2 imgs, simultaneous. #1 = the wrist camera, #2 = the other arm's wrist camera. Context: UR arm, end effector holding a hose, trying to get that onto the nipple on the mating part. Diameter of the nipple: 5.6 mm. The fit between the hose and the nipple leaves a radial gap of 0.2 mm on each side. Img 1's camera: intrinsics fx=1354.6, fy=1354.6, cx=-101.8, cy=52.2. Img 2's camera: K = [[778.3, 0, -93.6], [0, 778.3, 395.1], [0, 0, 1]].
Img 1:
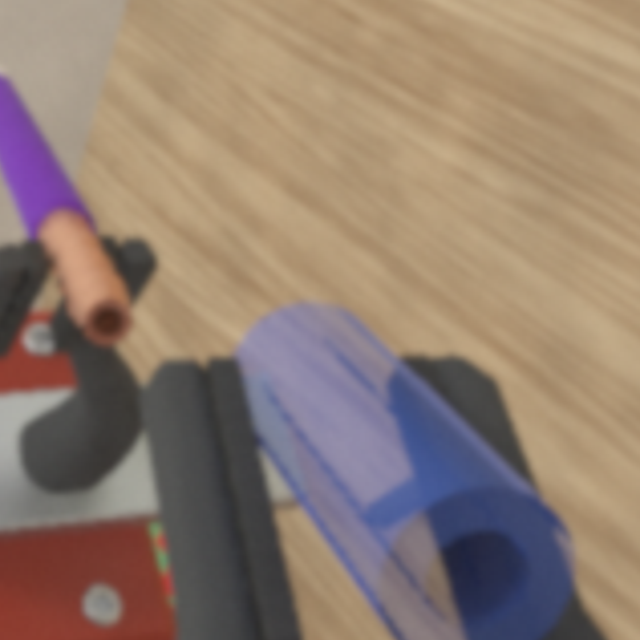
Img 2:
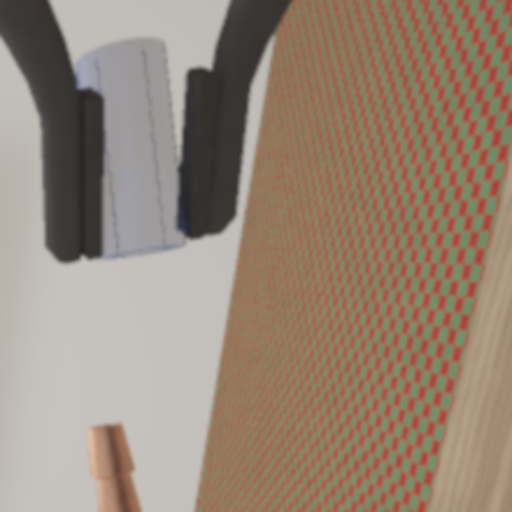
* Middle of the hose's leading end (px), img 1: [302, 372]
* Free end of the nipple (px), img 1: [108, 322]
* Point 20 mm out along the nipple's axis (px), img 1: [160, 423]
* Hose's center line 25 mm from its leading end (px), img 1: [476, 578]
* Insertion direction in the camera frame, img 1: [-0.04, -0.17, 0.98]
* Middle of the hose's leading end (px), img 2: [141, 252]
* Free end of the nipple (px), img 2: [104, 425]
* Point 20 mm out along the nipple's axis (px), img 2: [75, 266]
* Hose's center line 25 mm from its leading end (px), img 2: [120, 55]
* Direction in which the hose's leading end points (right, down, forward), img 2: [0.13, 0.99, 0.06]
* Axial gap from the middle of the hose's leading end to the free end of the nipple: 20.7 mm
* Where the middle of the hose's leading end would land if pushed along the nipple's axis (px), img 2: [169, 410]
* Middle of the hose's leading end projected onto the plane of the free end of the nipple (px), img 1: [224, 275]
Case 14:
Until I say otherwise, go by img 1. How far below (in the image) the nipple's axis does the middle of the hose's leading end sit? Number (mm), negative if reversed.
-4.1
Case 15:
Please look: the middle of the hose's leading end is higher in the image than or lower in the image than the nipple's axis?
Higher
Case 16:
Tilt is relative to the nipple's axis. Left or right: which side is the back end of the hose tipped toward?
Right
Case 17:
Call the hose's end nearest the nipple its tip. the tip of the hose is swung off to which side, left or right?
left
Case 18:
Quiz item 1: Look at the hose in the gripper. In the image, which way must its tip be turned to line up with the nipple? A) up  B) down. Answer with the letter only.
B
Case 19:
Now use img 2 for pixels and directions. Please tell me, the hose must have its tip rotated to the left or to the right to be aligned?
To the right.
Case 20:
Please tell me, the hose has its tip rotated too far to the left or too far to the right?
Too far to the left.
